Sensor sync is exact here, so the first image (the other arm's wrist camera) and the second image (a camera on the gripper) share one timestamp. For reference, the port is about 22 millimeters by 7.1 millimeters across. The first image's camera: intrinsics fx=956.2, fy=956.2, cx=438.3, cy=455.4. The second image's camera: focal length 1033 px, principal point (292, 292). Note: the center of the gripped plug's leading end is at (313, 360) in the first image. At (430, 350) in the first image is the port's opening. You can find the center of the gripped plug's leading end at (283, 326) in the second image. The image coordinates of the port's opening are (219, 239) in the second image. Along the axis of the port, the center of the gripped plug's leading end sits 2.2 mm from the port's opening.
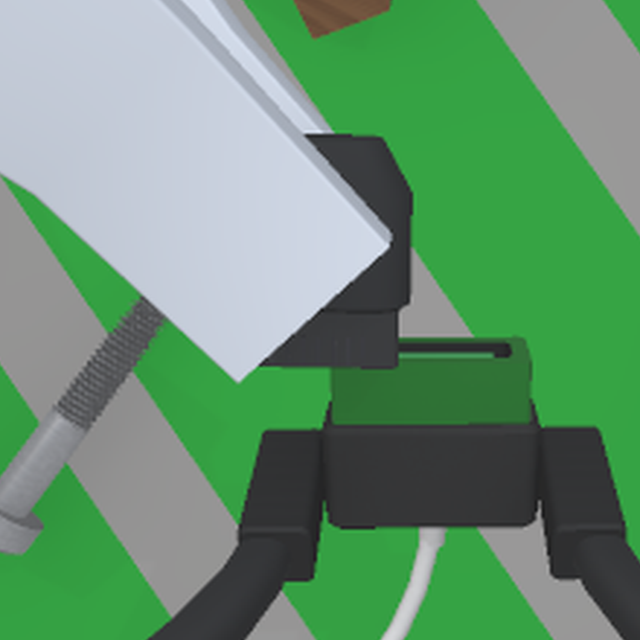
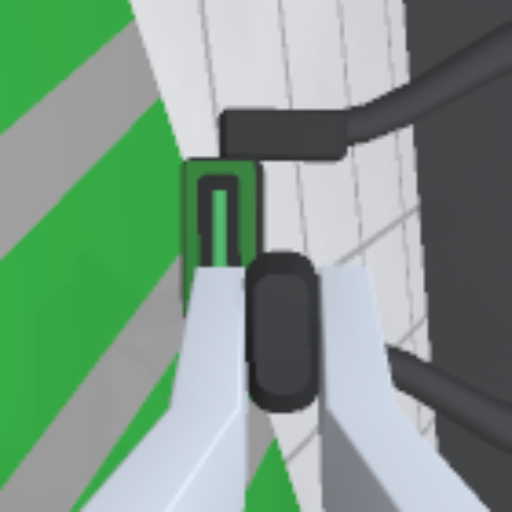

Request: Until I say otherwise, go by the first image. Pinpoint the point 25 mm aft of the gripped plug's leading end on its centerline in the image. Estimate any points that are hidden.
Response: (308, 151)
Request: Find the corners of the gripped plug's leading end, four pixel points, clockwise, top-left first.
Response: (231, 351), (398, 354), (398, 370), (223, 366)
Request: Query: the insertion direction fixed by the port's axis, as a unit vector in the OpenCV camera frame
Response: [0.00, 0.91, 0.41]
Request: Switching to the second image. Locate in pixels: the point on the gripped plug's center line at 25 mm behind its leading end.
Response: (282, 333)
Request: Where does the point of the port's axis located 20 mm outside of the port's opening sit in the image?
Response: (210, 238)
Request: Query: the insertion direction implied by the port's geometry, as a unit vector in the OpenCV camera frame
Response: [-0.01, -0.04, 1.00]
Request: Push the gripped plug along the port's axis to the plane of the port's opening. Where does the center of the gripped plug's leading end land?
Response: (283, 325)
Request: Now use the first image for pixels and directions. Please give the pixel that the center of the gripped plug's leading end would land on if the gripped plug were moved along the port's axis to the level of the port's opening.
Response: (314, 377)
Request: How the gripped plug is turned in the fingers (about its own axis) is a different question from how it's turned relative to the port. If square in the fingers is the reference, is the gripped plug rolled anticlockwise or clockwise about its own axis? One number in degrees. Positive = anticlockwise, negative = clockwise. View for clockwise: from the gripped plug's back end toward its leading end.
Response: 1
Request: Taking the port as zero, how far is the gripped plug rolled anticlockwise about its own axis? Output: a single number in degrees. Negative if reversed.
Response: 1
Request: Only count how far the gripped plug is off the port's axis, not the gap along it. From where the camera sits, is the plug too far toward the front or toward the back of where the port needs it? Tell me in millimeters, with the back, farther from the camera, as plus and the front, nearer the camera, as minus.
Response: -10 mm
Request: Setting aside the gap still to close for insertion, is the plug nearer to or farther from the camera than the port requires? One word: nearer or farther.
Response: nearer
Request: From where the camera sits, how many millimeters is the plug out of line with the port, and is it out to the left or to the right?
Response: 15 mm, to the left
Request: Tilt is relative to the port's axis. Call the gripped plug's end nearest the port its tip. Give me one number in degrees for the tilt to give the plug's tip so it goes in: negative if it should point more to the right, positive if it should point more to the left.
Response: -2°
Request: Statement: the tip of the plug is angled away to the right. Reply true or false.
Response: false
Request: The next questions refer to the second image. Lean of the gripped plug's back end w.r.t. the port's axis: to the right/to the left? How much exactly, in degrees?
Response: 0 degrees
